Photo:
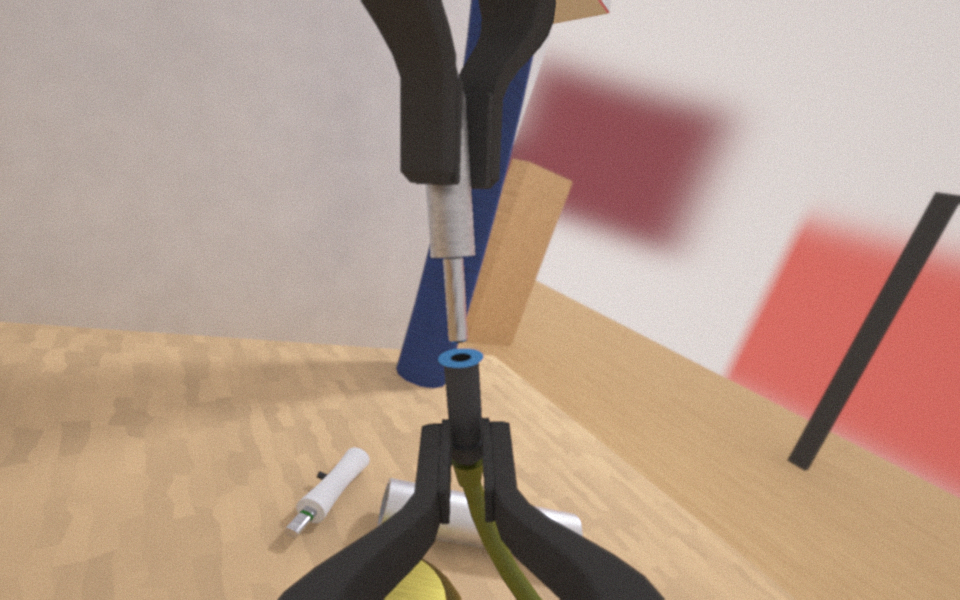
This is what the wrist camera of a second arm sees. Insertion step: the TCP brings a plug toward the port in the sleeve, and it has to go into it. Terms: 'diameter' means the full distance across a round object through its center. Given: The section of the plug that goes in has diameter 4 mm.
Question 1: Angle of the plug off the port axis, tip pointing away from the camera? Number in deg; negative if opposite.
-9
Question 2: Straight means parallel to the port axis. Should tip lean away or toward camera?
away
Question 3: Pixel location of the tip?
[458, 341]
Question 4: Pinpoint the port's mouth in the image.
[460, 357]
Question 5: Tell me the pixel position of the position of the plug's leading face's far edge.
[458, 340]
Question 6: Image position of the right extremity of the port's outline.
[471, 356]
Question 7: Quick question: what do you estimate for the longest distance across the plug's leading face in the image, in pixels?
13 px
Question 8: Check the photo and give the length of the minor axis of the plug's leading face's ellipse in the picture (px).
3 px
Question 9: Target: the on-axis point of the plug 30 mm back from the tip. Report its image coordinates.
[448, 196]
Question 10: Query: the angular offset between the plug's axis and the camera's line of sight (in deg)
77°
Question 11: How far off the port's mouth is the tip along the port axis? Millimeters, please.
3.7 mm
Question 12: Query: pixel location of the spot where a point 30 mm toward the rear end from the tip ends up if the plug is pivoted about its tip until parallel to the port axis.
[448, 196]
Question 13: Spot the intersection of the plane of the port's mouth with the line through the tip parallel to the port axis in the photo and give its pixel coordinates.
[459, 357]
